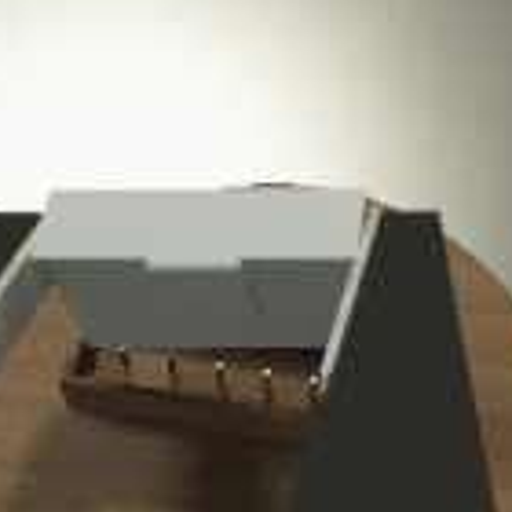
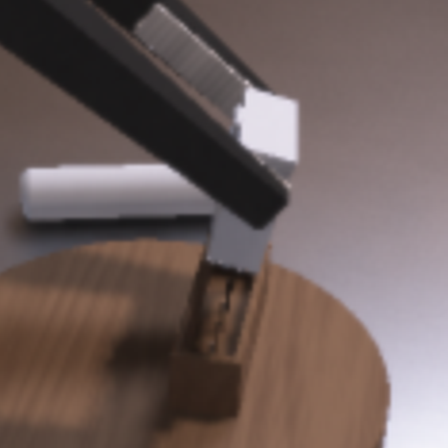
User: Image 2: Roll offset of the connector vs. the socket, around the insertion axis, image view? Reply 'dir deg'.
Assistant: ccw 4.4
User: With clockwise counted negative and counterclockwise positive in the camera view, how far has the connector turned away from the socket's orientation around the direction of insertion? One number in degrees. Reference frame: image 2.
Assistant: +4.4°
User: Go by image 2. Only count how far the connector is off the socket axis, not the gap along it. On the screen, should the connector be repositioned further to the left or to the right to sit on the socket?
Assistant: It should be repositioned further to the left.
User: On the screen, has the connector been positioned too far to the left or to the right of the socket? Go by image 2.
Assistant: It has been positioned too far to the right.
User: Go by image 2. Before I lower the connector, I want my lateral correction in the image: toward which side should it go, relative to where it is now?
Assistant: The left.
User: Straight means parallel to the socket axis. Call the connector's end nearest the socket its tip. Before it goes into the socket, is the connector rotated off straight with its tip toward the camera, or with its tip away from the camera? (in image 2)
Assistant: It's rotated with its tip toward the camera.
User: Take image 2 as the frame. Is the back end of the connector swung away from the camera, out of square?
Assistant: Yes
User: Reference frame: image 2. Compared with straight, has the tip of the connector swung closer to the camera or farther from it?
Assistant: closer
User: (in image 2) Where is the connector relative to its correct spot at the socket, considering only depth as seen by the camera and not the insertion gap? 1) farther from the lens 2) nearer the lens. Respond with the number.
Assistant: 2
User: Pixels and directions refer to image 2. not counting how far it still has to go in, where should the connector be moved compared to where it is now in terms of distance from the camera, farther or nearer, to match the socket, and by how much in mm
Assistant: farther, 2.2 mm
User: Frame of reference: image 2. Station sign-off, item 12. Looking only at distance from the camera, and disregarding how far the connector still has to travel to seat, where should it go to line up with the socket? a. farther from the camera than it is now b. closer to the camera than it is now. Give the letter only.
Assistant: a
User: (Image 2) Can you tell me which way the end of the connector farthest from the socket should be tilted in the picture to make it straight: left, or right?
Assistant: Left
